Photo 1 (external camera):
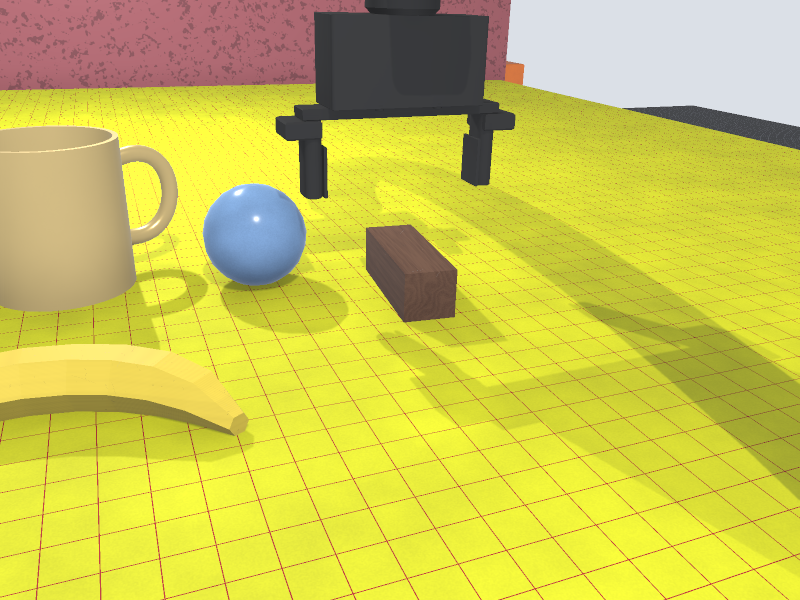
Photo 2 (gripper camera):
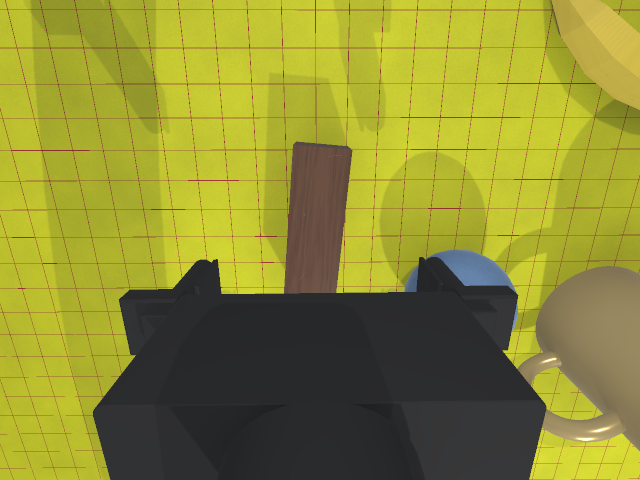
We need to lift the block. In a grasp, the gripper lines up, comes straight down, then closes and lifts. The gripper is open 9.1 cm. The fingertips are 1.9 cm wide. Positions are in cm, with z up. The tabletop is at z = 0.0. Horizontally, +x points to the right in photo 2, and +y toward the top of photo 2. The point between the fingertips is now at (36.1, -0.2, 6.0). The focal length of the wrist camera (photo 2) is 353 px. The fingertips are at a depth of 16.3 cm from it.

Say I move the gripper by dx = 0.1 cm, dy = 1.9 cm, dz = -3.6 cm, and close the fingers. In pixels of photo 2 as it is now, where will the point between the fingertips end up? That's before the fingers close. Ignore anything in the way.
(319, 217)

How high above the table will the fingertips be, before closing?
2.4 cm

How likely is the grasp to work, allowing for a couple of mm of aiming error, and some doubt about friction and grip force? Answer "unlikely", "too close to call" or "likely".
likely

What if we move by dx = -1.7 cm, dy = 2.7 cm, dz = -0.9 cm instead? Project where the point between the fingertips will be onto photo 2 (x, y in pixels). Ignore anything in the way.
(282, 214)

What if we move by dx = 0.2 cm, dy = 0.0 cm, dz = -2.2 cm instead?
(322, 259)

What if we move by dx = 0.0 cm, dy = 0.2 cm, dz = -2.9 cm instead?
(318, 250)

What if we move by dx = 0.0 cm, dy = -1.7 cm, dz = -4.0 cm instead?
(318, 274)

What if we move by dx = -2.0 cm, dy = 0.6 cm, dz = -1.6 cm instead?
(278, 252)

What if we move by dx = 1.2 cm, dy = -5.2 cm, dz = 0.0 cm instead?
(342, 370)

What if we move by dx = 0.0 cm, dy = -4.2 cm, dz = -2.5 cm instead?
(318, 326)

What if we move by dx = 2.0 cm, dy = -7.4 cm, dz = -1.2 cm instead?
(354, 388)
